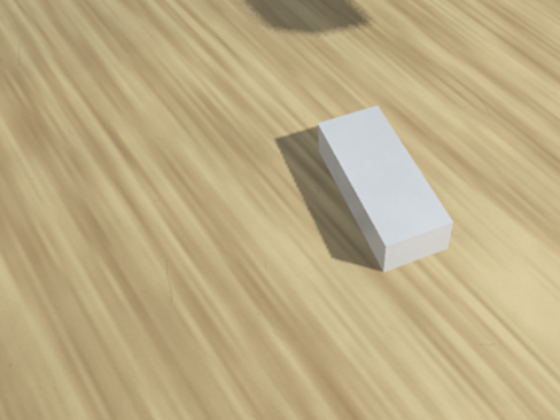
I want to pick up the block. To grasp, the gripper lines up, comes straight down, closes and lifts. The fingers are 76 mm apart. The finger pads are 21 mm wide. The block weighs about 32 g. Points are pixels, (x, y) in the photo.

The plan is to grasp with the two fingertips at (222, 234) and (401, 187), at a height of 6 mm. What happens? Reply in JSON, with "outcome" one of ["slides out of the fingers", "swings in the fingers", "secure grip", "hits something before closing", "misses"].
{"outcome": "hits something before closing"}
